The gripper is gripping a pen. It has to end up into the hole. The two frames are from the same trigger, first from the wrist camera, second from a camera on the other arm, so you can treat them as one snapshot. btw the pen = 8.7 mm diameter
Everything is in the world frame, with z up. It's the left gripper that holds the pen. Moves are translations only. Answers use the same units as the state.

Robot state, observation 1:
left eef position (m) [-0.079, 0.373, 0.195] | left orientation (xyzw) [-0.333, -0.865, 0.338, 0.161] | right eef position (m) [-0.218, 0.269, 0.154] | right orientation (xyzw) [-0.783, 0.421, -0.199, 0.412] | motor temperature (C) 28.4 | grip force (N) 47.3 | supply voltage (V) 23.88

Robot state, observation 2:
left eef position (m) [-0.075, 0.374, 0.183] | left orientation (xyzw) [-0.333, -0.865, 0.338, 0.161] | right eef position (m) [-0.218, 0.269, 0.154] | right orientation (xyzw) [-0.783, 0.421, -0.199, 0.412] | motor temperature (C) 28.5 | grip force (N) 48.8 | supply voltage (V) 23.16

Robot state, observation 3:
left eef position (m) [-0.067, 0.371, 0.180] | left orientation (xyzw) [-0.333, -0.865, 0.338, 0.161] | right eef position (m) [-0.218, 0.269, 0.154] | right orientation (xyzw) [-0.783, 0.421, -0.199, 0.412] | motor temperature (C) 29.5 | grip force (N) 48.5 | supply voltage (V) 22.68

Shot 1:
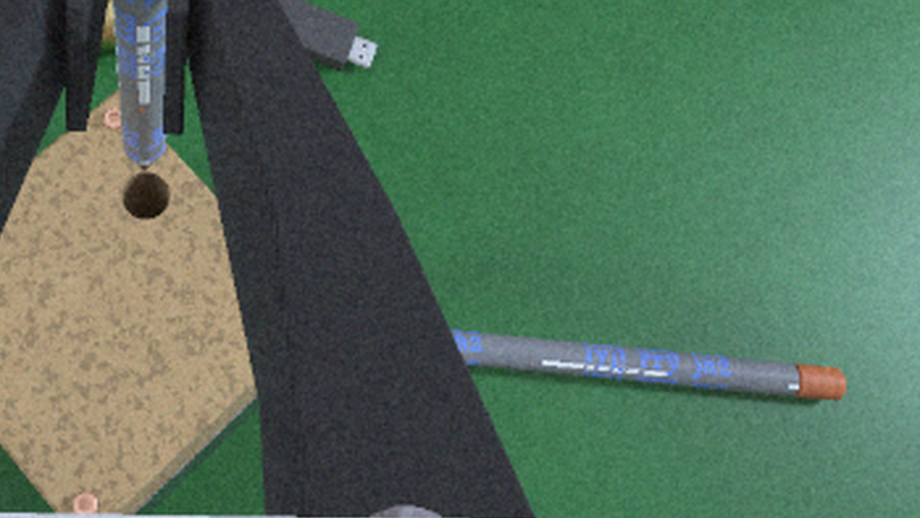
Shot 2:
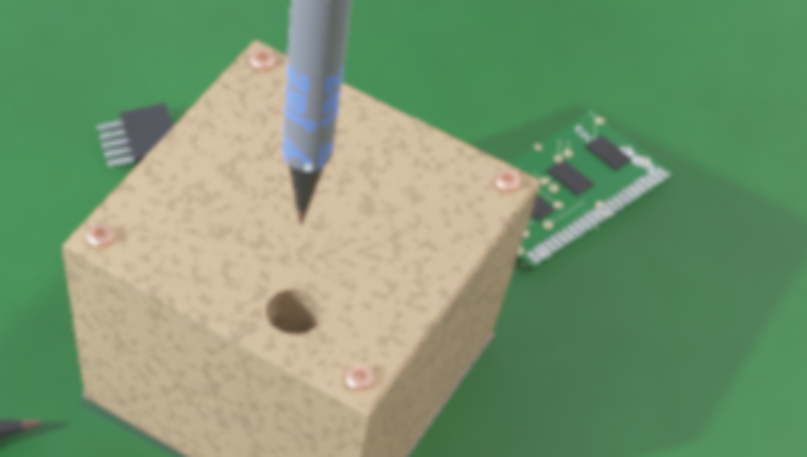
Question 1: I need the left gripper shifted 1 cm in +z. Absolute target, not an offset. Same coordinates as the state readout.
[-0.067, 0.371, 0.190]
